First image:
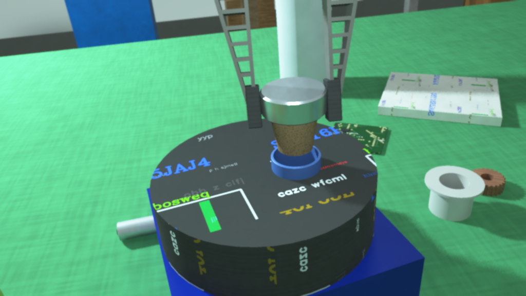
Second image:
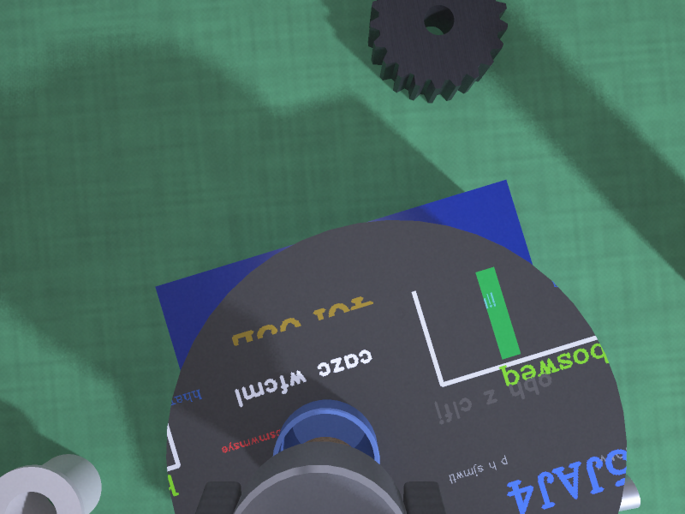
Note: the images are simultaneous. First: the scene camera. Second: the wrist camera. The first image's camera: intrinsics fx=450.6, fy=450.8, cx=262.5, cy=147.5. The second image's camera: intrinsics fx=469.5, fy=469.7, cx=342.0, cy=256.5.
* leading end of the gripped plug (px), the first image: (295, 146)
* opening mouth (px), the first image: (295, 154)
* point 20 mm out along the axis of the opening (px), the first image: (294, 124)
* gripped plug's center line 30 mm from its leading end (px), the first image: (293, 100)
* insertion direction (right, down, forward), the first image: [0.07, 0.86, 0.51]
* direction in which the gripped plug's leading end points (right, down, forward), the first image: [0.07, 0.86, 0.51]
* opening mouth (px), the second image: (326, 462)
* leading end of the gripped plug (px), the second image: (325, 475)
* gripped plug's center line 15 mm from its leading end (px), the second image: (323, 505)
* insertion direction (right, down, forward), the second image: [0.00, 0.01, 1.00]
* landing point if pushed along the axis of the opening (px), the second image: (325, 469)
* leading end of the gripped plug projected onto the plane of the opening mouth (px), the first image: (295, 152)
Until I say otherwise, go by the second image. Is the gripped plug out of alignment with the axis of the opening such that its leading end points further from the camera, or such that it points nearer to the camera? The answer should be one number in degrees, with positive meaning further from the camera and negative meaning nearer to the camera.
0
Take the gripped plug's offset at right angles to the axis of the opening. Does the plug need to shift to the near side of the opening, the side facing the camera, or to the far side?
near
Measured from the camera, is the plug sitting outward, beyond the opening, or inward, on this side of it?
Outward
